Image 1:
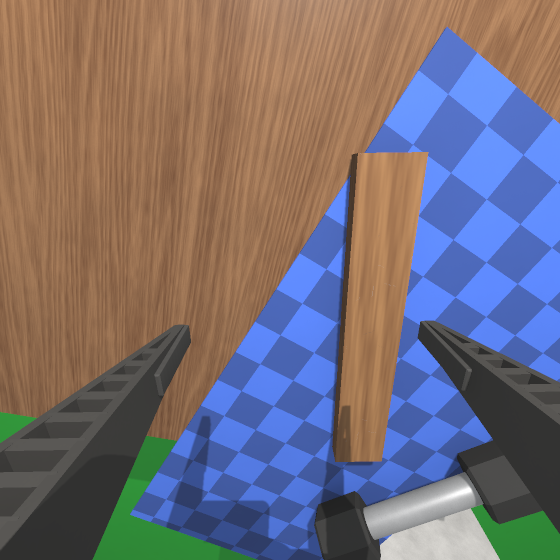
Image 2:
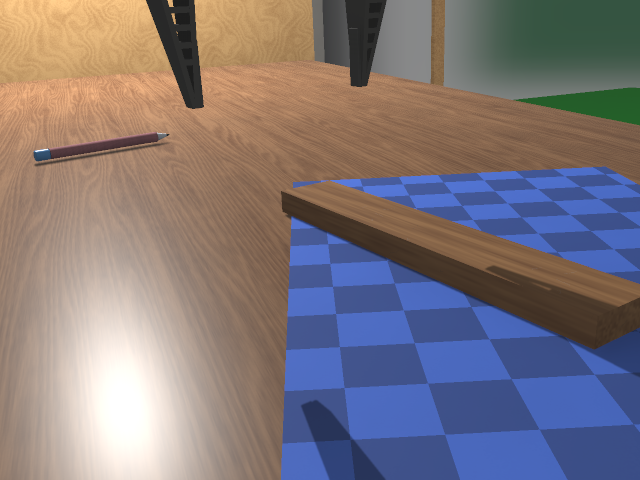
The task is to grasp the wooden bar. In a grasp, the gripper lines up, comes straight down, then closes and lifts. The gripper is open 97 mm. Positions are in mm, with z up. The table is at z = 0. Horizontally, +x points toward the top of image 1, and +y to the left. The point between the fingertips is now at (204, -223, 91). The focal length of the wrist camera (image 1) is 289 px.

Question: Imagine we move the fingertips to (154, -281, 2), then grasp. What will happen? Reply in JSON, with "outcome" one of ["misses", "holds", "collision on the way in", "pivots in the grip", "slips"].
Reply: {"outcome": "holds"}

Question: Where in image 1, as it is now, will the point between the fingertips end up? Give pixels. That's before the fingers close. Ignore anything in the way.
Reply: (367, 328)

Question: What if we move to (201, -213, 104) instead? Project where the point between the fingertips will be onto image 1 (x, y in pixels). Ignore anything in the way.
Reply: (281, 353)

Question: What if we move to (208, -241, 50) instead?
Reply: (331, 285)

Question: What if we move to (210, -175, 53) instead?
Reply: (209, 286)

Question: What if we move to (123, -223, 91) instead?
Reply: (299, 466)

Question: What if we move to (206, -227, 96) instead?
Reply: (314, 333)

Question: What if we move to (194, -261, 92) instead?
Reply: (391, 351)

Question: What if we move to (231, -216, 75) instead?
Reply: (286, 259)
